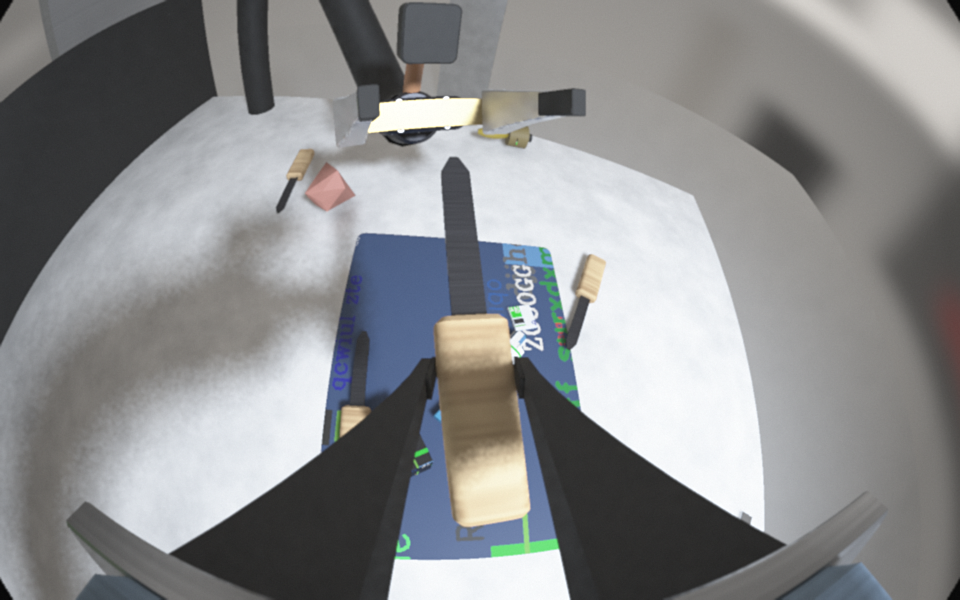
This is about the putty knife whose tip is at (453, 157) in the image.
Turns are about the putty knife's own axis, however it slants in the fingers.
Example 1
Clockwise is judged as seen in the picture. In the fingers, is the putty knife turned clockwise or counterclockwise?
clockwise
